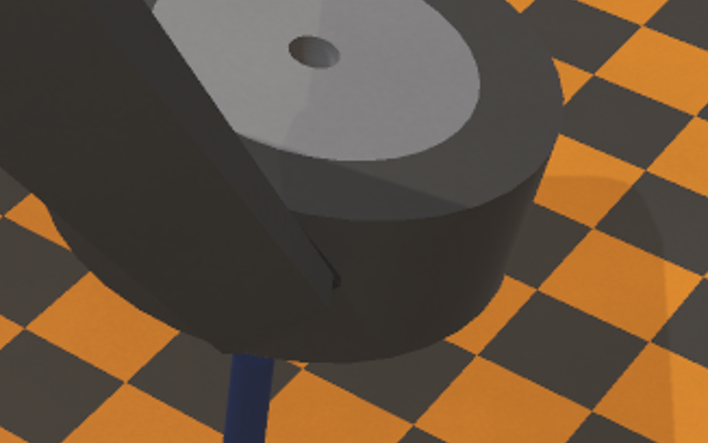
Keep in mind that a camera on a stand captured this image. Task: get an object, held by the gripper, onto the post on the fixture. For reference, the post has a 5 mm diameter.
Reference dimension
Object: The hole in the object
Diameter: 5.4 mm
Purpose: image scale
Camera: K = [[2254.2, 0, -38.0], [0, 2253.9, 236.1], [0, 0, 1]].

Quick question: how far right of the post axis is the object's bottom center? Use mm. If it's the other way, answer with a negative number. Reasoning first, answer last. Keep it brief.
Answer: Bottom at (273, 198), post at (254, 351)
Gap along the axis ≈ 22.9 mm
Pushed straight on, it lands at (255, 352)
Its miss has a component of 1.8 px right
Scale that way ≈ 8.78 px/mm
Offset = 1.8 / 8.78 = 0.2 mm
So: 0.2
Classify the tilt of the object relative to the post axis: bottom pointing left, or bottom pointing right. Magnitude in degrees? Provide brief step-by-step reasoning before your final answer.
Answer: Bottom at (273, 198)
10 mm back along its center line: (293, 127)
If it were straight, that would be at (282, 124)
The difference has a component of 11.5 px right
At about 9.58 px/mm, that's 11.5 / 9.58 = 1.2 mm
Its top leans asin(1.2 / 10) = 7° that way, so its bottom points left
So: left, 7°
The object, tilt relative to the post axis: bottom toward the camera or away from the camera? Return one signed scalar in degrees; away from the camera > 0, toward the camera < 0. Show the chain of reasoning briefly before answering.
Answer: If it were straight, the object would be seen about 51° from end-on
It's seen about 51° from end-on
Its top leans 51 - 51 = 0°
So: 0
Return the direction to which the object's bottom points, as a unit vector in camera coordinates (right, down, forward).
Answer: [-0.12, 0.74, 0.67]
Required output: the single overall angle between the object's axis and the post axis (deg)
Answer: 7°
